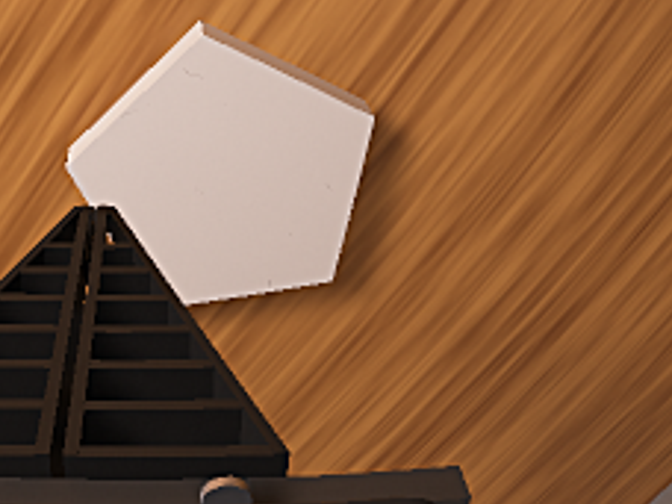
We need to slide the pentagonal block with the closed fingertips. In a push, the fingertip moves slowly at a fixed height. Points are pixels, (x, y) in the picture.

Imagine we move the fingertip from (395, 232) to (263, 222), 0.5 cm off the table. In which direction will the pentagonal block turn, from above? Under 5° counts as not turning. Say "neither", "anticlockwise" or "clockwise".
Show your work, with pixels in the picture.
In the picture, it goes mostly left.
The center of mass is at (225, 177).
The push's line passes below the center of mass.
Pushing left, below the center of mass, turns it clockwise.
Answer: clockwise
